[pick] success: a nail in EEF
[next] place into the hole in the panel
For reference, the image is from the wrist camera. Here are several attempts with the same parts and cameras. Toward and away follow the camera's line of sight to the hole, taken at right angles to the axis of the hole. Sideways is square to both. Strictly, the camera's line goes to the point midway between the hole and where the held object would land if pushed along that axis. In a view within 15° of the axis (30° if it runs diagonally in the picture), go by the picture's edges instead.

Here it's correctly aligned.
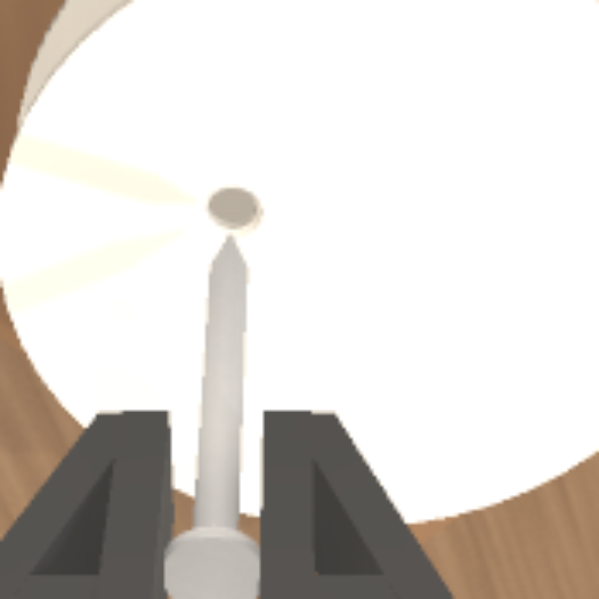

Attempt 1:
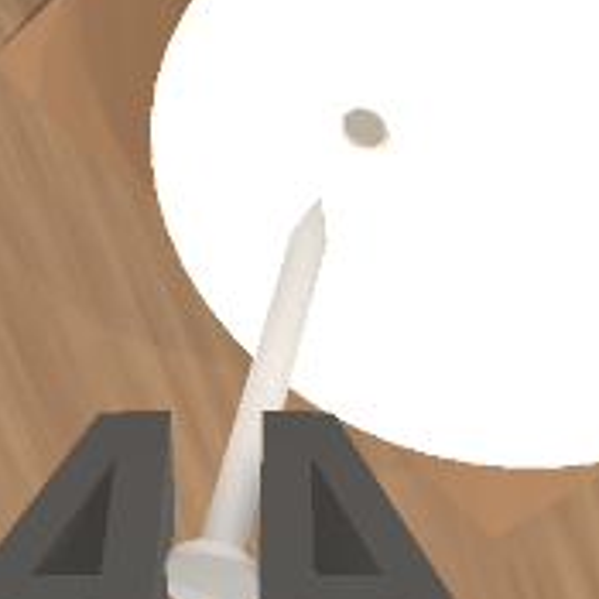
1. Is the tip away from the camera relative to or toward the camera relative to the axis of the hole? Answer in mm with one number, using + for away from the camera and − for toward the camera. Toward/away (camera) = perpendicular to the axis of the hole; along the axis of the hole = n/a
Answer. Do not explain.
-3
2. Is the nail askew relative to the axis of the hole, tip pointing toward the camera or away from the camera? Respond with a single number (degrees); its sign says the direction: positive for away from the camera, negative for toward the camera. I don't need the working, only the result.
-7
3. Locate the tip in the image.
(319, 200)
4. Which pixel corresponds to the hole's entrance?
(361, 132)
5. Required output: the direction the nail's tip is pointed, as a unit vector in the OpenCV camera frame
[0.20, -0.62, 0.76]
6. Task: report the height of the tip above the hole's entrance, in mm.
16 mm

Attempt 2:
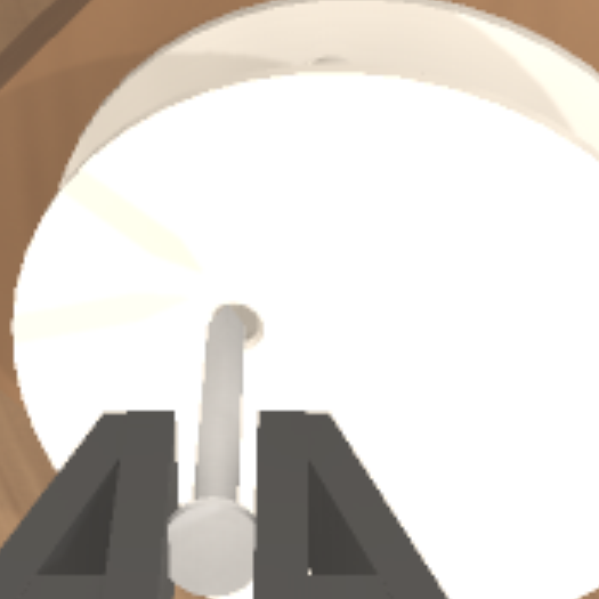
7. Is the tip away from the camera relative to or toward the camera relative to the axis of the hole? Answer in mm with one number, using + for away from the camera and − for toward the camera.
-4
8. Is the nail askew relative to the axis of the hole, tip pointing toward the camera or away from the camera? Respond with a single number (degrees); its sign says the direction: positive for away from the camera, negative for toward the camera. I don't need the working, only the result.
14
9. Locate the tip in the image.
(227, 307)
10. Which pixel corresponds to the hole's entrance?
(234, 326)
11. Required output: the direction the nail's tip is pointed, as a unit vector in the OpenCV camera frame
[-0.01, -0.30, 0.95]
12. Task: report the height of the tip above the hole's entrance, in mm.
3 mm

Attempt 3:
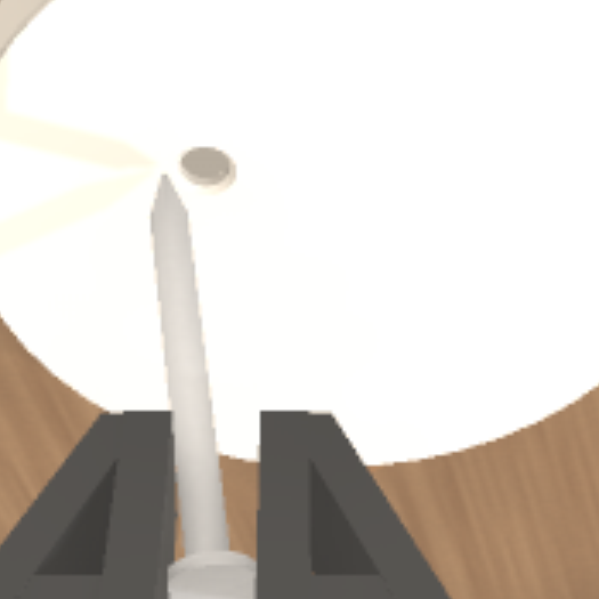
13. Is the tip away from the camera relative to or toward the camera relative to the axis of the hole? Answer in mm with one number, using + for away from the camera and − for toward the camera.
0
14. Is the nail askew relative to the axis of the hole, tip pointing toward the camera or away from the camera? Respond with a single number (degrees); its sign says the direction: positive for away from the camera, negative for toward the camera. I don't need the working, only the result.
-5
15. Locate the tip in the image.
(164, 174)
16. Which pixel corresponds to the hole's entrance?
(204, 171)
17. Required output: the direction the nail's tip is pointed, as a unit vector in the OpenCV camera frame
[-0.13, -0.69, 0.71]
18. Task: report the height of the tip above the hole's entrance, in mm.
1 mm
